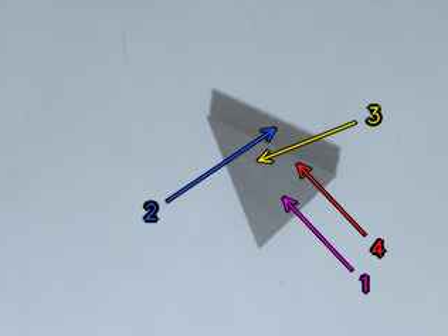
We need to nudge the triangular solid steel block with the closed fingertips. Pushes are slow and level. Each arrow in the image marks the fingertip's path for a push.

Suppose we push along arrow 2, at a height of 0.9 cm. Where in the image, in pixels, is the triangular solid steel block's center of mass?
(267, 180)

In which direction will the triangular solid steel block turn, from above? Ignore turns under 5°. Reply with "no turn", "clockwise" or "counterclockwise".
clockwise
